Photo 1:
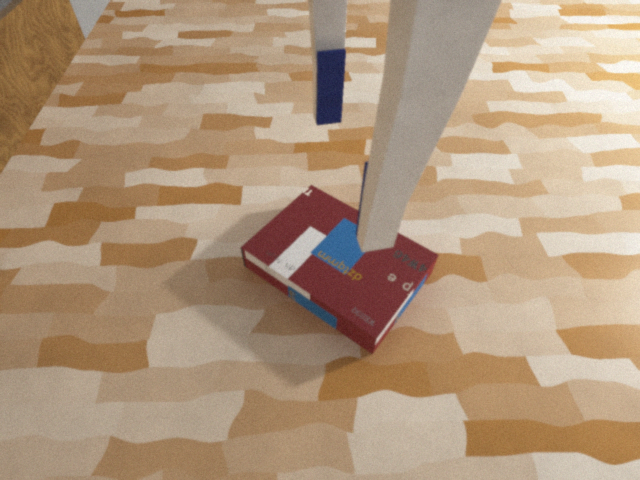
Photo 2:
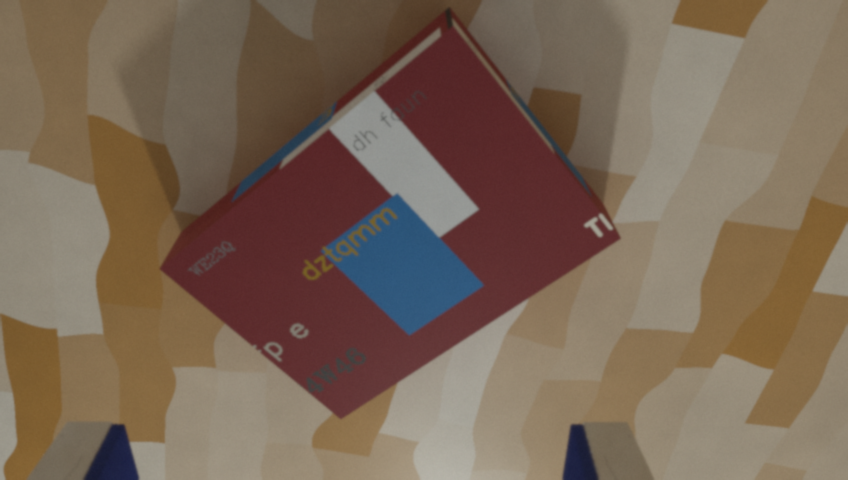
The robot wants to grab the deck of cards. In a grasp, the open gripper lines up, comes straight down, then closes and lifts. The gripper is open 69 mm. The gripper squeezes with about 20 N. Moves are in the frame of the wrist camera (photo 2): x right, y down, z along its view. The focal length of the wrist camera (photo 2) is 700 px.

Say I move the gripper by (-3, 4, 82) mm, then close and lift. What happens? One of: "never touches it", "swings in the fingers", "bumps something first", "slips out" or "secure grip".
slips out

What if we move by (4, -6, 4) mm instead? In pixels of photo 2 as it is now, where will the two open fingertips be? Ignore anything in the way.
(165, 407) and (582, 408)

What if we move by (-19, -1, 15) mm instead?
(59, 418) and (442, 418)

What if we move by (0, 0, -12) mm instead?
(98, 475) and (582, 475)
